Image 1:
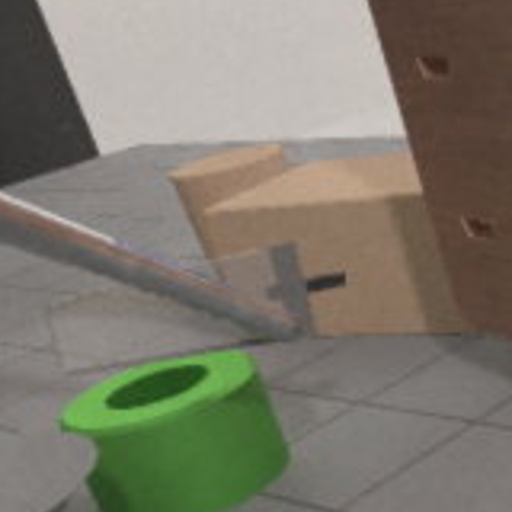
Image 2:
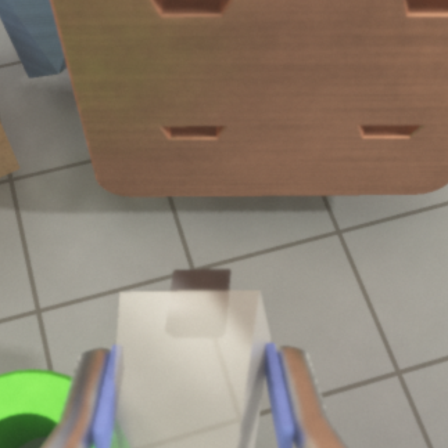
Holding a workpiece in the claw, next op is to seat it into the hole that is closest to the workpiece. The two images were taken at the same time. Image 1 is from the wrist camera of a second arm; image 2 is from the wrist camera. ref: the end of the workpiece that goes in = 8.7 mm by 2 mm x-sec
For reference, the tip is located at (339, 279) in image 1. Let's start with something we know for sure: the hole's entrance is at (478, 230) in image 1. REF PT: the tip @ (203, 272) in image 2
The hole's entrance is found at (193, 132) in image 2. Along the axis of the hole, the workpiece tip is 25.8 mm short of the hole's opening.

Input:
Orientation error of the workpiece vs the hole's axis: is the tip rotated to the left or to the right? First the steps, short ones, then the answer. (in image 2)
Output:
Tip at (203, 272)
20 mm back along its center line: (189, 399)
If it were straight, that would be at (205, 405)
The difference has a component of 15.7 px to the left
At about 7.43 px/mm, that's 15.7 / 7.43 = 2.1 mm
Its tail end leans asin(2.1 / 20) = 6° that way, so its tip points to the right
Answer: Right
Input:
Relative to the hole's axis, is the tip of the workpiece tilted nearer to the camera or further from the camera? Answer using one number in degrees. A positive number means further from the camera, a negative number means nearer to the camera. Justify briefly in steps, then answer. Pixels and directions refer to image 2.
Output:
Tip at (203, 272)
20 mm back along its center line: (189, 399)
If it were straight, that would be at (205, 405)
The difference has a component of 4.4 px nearer to the camera
At about 1.8 px/mm, that's 4.4 / 1.8 = 2.4 mm
Its tail end leans asin(2.4 / 20) = 7° that way, so its tip points further from the camera
Answer: 7
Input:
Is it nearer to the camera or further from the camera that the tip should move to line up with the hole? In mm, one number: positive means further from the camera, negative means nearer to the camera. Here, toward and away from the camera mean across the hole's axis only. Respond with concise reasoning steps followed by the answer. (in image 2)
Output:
Image 2: tip at (203, 272), hole at (193, 132)
Image 1: tip at (339, 279), hole at (478, 230)
Let g be the gap along the axis, d the offset away from image 2's camera, and s the offset to the right in image 2
s ≈ 1.3 mm
In image 2 it looks 20.4 mm out along the axis: 0.81 g + 0.59 d = 20.4
In image 1 it looks -0.4 mm across the axis (down is positive): 0.96 d + 0.27 s = -0.4
Solving: g = 25.8 mm, d = -0.8 mm
Answer: 0.8
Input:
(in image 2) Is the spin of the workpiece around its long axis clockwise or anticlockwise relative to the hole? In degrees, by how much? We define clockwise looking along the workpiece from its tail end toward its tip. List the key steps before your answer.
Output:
Across its tip, its midline runs from (175, 273) to (231, 272)
Matched to the hole, that would run from (174, 270) to (231, 275)
So it's rolled about 11° anticlockwise
Answer: 11° anticlockwise
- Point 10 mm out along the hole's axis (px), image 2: (193, 184)
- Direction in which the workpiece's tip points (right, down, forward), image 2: [0.09, -0.85, 0.52]
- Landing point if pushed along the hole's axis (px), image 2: (201, 130)
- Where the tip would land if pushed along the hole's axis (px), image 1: (481, 226)
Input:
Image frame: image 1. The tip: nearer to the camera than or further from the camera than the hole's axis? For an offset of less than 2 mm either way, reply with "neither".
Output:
neither
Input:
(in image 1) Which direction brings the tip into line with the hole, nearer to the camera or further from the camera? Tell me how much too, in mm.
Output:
1.5 mm further
